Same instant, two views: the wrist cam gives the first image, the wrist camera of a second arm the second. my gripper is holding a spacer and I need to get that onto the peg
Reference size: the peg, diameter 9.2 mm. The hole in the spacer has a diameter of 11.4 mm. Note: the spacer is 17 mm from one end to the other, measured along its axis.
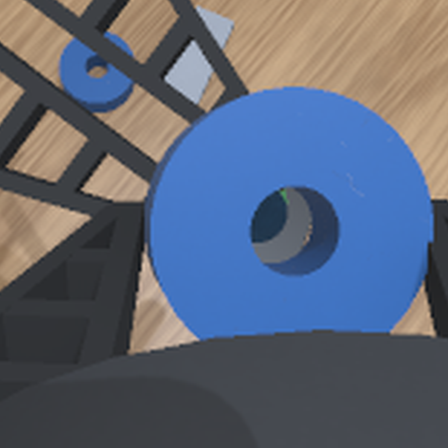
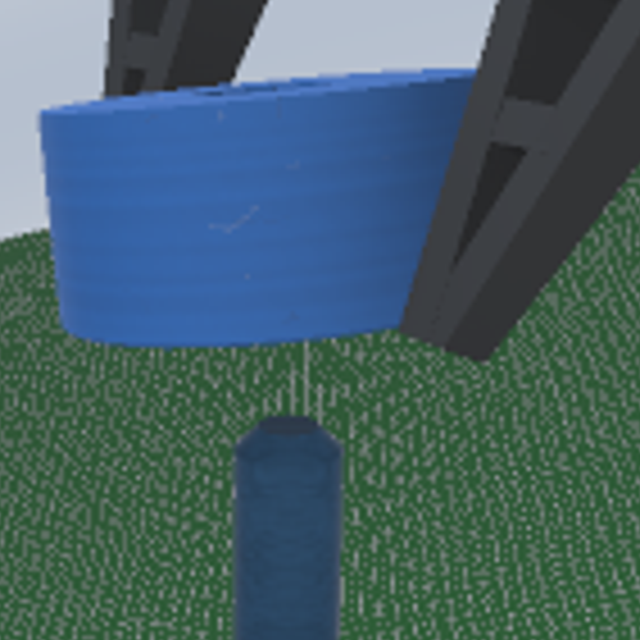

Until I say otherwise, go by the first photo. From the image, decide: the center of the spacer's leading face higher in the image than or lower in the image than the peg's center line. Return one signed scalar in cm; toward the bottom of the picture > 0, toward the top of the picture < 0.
0.07
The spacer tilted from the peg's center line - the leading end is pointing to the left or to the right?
left
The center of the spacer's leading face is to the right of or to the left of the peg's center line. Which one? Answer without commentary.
right
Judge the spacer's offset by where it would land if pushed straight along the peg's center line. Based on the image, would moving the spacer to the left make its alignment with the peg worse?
No
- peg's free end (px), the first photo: (257, 213)
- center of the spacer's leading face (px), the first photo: (272, 223)
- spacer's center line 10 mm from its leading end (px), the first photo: (284, 227)
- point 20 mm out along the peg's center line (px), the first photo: (258, 223)
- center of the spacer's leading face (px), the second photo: (282, 302)
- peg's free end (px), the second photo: (288, 425)
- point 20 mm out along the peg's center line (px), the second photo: (291, 184)
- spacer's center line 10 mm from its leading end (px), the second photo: (271, 180)
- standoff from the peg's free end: 0.98 cm
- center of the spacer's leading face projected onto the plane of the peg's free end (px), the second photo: (281, 417)
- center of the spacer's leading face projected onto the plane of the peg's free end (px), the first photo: (270, 218)
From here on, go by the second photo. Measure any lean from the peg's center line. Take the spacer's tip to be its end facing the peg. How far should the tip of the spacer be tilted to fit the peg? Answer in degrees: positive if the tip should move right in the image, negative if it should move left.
-6°
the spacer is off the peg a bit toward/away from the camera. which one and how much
away, 2.0 mm
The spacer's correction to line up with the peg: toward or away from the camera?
Toward
